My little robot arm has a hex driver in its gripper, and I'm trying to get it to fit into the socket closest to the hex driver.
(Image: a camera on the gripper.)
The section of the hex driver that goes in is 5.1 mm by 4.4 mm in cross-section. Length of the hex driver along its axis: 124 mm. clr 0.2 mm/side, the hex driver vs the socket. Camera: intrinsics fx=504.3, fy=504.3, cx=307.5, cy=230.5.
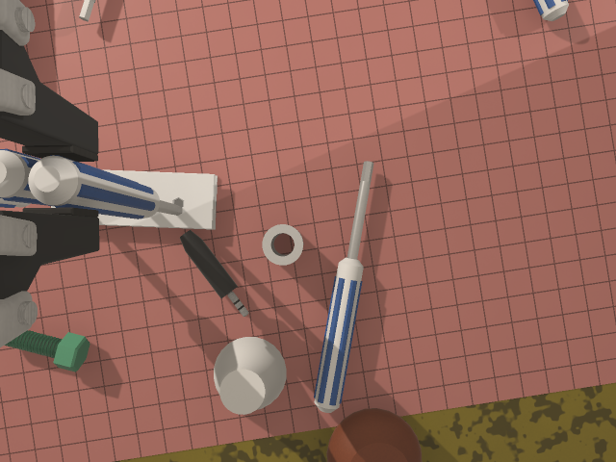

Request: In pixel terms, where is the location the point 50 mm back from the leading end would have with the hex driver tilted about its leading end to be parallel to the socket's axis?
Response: [145, 204]

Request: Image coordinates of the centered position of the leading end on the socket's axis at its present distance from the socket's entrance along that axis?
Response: [178, 203]

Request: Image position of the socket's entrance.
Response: [178, 203]

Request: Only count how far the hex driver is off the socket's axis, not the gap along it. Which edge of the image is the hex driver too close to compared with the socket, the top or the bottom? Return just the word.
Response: bottom

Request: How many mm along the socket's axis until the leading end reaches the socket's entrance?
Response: Hard to tell from nearly end-on: about 0 to 18 mm. A look from the side would help.

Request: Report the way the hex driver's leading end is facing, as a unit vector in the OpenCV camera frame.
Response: [0.00, 0.02, 1.00]

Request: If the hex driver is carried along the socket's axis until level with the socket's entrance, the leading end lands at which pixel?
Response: [178, 210]

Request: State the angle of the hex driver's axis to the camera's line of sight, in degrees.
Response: 15°

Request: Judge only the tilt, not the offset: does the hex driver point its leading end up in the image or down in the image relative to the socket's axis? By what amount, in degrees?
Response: Down, 1°

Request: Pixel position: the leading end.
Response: [178, 210]
